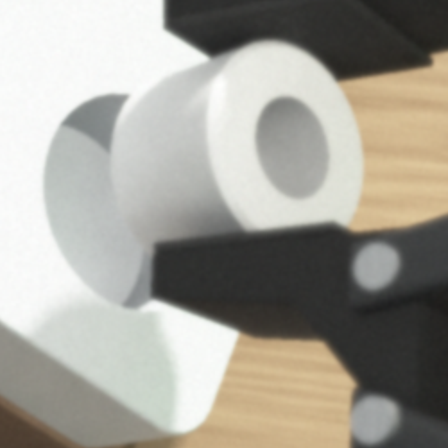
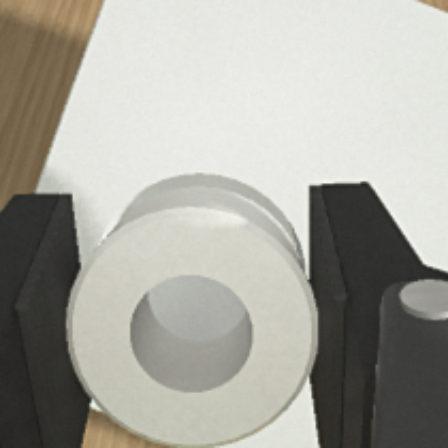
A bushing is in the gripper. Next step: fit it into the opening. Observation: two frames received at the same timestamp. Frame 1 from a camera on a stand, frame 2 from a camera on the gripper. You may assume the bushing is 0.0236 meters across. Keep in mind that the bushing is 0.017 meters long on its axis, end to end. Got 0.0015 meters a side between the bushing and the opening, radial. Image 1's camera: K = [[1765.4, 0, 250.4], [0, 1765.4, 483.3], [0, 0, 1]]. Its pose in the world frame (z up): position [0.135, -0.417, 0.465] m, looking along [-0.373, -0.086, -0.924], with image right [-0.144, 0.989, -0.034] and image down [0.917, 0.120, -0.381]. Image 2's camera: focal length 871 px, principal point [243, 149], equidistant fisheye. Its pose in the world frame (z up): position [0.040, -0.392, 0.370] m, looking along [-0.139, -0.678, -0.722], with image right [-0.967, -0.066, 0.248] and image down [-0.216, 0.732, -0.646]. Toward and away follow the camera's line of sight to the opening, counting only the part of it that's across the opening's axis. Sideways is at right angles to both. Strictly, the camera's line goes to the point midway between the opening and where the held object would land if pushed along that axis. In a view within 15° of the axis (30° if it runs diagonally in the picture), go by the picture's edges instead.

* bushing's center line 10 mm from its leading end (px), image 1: [249, 160]
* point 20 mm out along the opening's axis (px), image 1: [239, 166]

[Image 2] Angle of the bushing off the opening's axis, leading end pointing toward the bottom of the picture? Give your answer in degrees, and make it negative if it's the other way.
-2.9

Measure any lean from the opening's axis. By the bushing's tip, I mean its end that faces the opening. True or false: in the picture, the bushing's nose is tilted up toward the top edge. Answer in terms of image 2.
True
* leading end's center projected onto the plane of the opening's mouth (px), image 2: [202, 274]
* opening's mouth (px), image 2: [199, 279]

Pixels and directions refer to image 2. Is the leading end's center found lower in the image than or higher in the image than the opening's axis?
higher
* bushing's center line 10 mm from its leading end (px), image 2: [194, 315]
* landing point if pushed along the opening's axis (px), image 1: [130, 197]
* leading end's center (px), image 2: [198, 292]
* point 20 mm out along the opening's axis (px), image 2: [192, 313]
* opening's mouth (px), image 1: [134, 201]
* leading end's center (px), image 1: [190, 177]
